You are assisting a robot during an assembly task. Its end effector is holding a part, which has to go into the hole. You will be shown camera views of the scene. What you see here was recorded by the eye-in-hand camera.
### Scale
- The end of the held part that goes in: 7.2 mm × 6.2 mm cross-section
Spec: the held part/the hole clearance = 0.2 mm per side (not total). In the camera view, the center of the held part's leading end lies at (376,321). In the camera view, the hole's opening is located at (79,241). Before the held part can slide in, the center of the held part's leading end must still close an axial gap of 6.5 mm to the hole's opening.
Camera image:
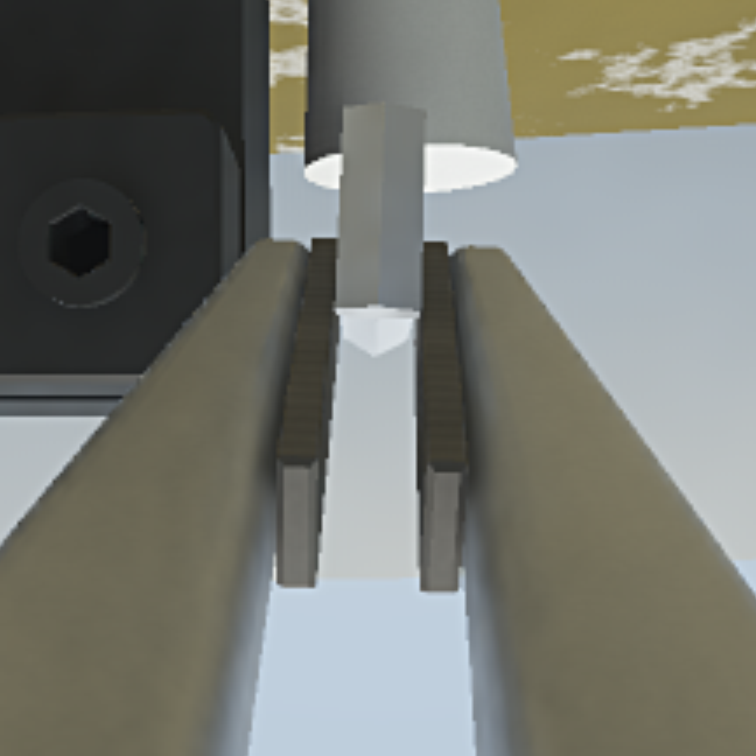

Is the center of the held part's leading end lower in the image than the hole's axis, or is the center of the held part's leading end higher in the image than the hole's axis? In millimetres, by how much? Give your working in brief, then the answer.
Tip at (376,321), hole at (79,241)
Gap along the axis ≈ 6.5 mm
Pushed straight in, it lands at (375,328)
Its miss has a component of 84.6 px down in the image
Scale that way ≈ 9.45 px/mm
Offset = 84.6 / 9.45 = 9.0 mm
So: 9.0 mm lower
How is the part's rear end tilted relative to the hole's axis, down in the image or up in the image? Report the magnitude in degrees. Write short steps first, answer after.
Tip at (376,321)
30 mm back along its center line: (378,271)
If it were straight, that would be at (377,276)
The difference has a component of 4.5 px up in the image
At about 12.97 px/mm, that's 4.5 / 12.97 = 0.3 mm
Its rear end leans asin(0.3 / 30) = 1° that way, so its tip points down in the image
So: 1° up
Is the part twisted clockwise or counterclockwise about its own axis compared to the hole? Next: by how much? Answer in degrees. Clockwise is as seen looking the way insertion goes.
4° clockwise
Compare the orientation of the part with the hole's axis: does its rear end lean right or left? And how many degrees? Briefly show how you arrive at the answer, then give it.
Tip at (376,321)
30 mm back along its center line: (378,271)
If it were straight, that would be at (377,276)
The difference has a component of 1.3 px right
At about 13.14 px/mm, that's 1.3 / 13.14 = 0.1 mm
Its rear end leans asin(0.1 / 30) = 0° that way
So: 0°
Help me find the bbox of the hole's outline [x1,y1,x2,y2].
[49, 208, 109, 274]
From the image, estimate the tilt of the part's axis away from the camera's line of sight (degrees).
7
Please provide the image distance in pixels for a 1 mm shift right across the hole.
9.1
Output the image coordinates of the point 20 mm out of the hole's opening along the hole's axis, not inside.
(33,203)
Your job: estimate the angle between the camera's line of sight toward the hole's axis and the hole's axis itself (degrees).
16
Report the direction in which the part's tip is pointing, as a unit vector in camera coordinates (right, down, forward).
[-0.01, 0.26, 0.97]
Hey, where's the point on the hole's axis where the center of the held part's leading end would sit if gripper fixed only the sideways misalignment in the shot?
(66,230)
